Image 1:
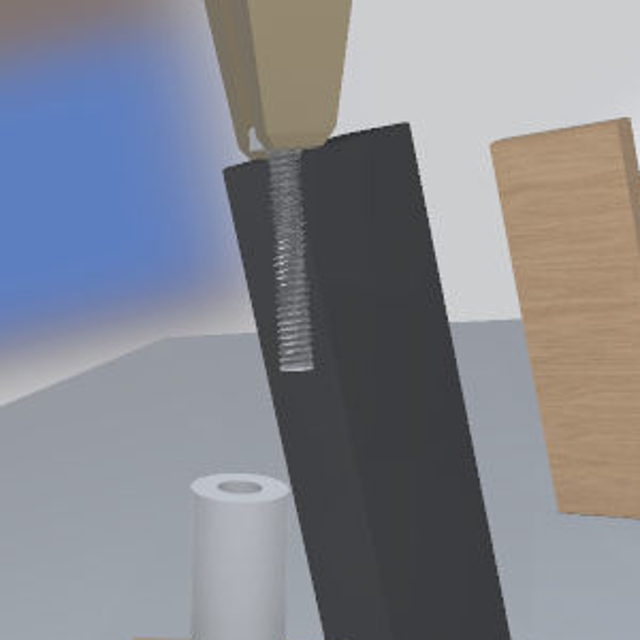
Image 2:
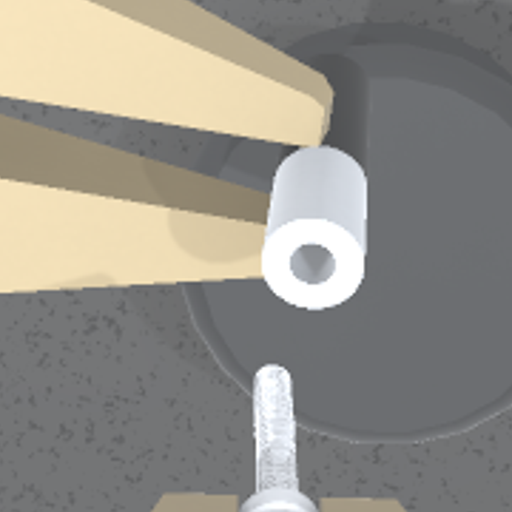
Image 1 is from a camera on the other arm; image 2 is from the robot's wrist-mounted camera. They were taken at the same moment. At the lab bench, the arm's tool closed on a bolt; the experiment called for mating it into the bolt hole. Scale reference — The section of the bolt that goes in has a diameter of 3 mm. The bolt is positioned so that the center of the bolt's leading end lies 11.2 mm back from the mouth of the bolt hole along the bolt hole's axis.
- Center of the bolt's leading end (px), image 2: (272, 380)
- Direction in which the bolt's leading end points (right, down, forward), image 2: [0.05, -0.32, 0.94]
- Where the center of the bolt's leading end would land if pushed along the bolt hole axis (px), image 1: (294, 495)

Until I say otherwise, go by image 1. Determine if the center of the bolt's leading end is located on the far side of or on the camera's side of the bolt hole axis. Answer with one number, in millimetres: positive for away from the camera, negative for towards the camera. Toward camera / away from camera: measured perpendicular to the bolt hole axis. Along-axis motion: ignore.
-1.7

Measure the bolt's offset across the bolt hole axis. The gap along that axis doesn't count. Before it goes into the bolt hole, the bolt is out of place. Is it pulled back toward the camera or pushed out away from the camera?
Pulled back

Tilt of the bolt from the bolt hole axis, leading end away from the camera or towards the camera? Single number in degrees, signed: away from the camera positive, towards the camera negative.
-4.7
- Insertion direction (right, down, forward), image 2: [0.14, -0.38, 0.91]
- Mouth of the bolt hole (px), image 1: (239, 487)
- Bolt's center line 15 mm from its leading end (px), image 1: (286, 194)

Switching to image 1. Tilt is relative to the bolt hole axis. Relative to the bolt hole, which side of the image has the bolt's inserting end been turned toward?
Right

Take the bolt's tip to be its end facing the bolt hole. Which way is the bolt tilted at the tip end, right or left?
Right
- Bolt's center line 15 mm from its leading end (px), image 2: (277, 489)
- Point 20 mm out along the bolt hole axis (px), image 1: (242, 265)
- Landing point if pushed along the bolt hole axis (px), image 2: (282, 307)
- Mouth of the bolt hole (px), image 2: (312, 264)
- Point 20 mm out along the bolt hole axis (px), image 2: (299, 399)
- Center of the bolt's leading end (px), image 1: (296, 369)
